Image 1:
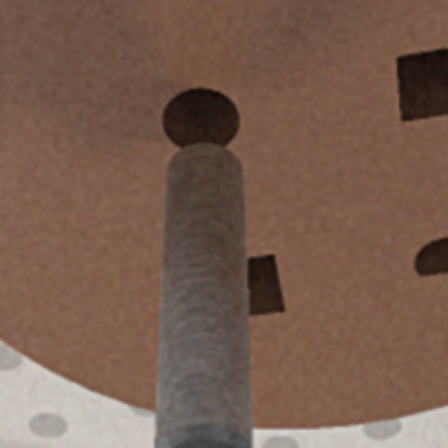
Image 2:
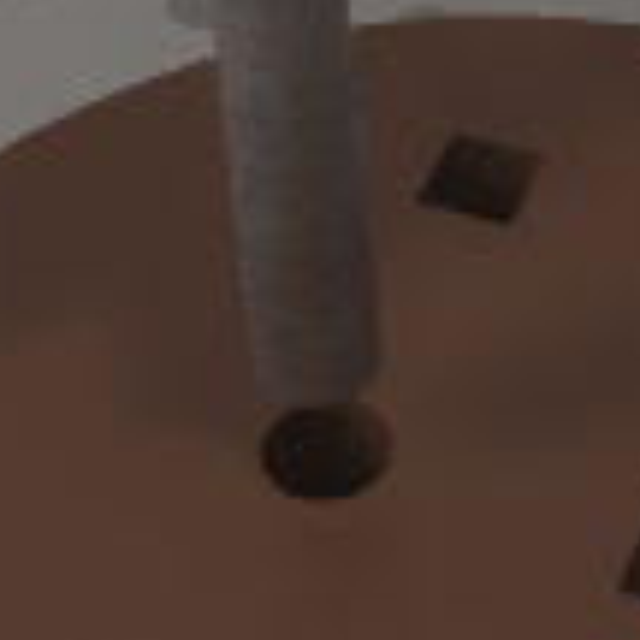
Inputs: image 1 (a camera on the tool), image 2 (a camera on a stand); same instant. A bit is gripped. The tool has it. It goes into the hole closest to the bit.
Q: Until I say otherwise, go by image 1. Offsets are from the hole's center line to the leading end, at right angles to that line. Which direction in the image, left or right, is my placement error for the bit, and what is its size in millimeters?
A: Right, 0.6 mm
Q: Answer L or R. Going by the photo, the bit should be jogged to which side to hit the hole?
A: L
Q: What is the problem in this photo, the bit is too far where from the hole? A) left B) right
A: B
